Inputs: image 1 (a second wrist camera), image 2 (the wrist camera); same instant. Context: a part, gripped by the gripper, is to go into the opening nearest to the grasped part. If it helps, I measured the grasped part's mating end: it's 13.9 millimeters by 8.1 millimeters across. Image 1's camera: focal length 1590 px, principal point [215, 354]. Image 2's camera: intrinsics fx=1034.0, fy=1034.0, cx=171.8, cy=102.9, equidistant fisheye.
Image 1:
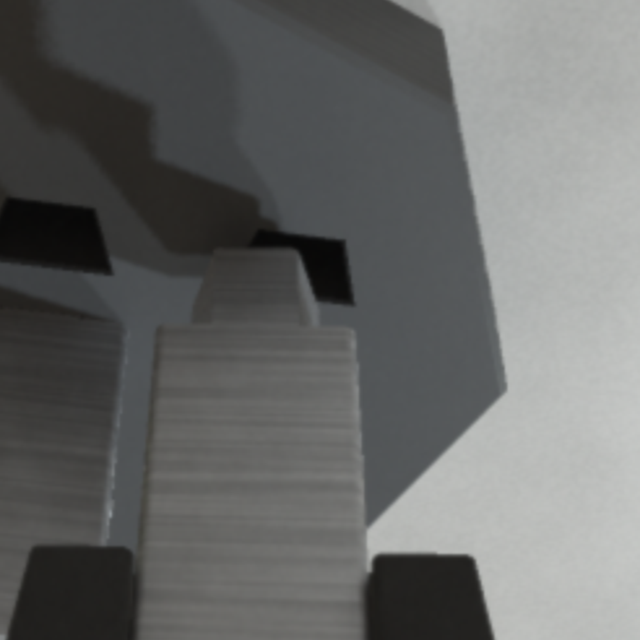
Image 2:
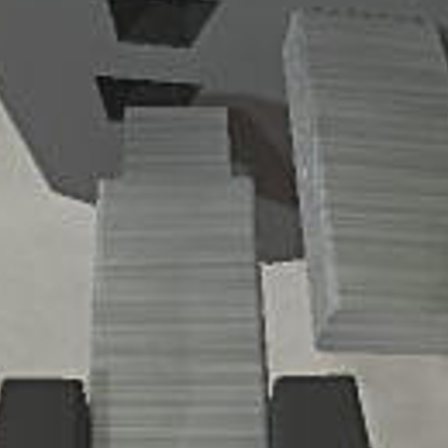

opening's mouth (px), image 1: [294, 266]
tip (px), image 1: [255, 276]
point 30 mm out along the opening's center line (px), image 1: [297, 462]
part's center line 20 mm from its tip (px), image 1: [254, 404]
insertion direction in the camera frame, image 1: [0.03, -0.67, 0.74]
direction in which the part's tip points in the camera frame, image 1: [0.03, -0.67, 0.74]
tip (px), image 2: [176, 125]
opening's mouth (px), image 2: [145, 102]
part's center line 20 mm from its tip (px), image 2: [177, 241]
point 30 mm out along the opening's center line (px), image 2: [142, 280]
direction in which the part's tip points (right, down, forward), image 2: [-0.01, -0.72, 0.69]
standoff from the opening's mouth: 3 mm
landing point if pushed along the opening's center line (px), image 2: [175, 108]
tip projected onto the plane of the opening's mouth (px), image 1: [256, 257]
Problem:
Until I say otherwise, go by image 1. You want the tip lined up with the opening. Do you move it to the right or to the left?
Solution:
right
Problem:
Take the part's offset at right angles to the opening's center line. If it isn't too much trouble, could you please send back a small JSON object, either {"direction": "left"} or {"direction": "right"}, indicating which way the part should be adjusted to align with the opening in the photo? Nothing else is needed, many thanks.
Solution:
{"direction": "right"}
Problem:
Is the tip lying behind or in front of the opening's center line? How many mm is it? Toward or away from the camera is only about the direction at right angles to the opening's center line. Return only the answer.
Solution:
in front, 1 mm
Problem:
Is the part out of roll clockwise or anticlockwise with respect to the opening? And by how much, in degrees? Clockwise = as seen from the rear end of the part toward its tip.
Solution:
anticlockwise, 8 degrees
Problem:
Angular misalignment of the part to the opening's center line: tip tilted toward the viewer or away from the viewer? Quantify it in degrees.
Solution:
0 degrees
